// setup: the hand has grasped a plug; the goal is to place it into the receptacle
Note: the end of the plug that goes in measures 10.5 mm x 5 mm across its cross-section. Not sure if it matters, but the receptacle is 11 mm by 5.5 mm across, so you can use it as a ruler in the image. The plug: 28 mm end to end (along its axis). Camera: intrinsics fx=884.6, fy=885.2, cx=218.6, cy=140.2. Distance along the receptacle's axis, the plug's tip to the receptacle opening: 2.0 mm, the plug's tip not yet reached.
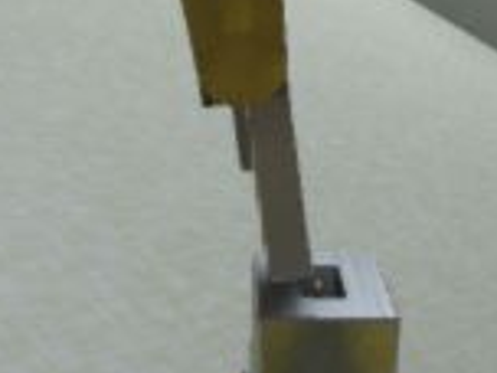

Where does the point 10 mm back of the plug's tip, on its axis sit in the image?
[276, 185]

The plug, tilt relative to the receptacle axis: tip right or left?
right

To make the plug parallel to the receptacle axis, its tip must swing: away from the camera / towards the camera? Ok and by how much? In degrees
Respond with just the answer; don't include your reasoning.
1.5° towards

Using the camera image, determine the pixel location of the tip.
[287, 263]

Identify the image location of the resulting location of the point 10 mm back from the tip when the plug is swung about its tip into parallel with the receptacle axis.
[289, 183]

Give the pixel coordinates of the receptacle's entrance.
[320, 280]

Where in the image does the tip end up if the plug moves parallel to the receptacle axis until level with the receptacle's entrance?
[286, 279]

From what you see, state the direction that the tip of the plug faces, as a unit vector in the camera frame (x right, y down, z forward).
[0.15, 0.96, 0.23]
